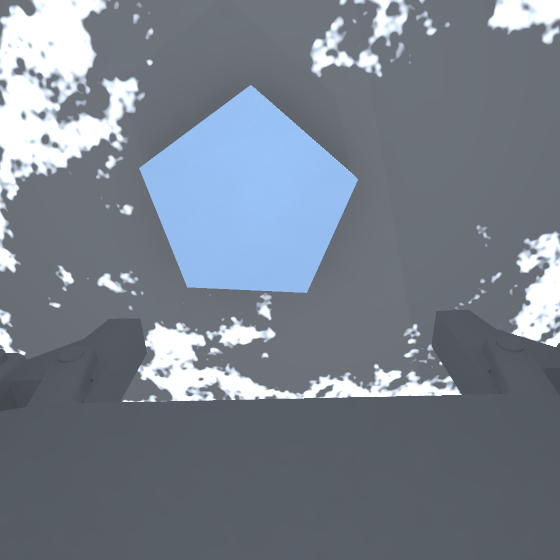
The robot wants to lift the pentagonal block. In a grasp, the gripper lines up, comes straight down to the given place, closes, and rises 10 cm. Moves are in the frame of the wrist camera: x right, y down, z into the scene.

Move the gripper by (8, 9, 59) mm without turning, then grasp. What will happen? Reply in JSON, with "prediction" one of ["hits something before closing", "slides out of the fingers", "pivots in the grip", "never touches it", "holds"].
{"prediction": "never touches it"}

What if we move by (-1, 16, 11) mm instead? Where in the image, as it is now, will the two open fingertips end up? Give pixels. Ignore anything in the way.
(154, 388) and (414, 383)

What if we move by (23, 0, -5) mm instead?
(235, 339) and (543, 331)
